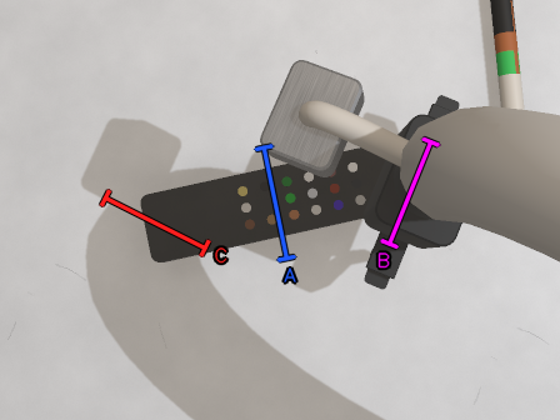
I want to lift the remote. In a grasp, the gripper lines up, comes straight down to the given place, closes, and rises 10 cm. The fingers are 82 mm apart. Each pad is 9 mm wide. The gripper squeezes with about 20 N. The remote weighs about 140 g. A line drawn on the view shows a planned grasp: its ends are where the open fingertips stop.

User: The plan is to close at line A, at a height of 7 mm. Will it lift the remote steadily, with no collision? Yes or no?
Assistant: Yes
